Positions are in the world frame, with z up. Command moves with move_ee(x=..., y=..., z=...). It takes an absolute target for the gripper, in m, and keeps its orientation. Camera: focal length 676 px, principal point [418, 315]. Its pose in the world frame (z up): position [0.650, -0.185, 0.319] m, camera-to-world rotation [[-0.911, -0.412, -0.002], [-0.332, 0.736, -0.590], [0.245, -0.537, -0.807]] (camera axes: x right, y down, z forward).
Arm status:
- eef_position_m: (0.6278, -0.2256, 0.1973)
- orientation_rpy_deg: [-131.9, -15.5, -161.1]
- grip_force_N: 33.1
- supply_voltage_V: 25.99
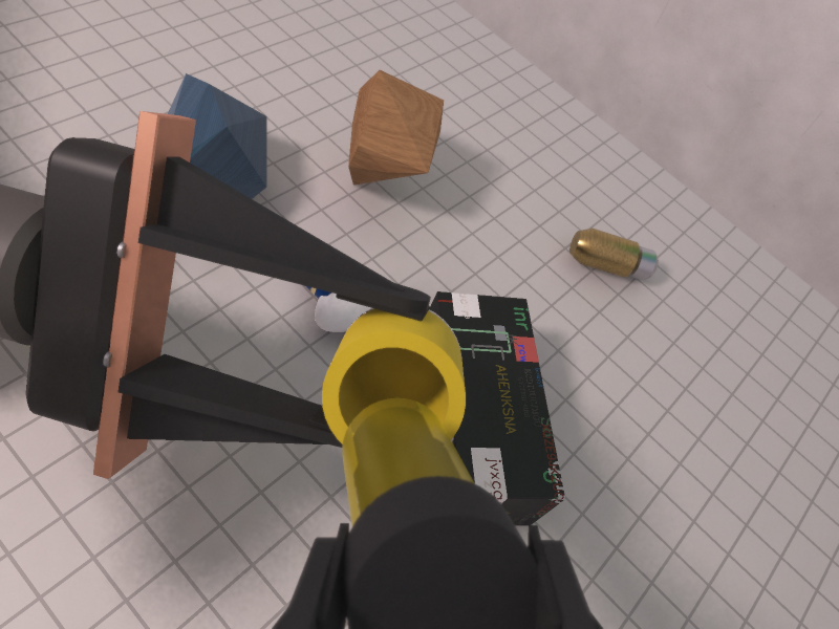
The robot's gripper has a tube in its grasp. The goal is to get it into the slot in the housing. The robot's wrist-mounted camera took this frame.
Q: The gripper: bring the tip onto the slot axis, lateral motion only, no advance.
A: move_ee(x=0.6316, y=-0.2291, z=0.2020)
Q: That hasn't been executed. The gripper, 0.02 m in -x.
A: move_ee(x=0.6078, y=-0.2256, z=0.1973)
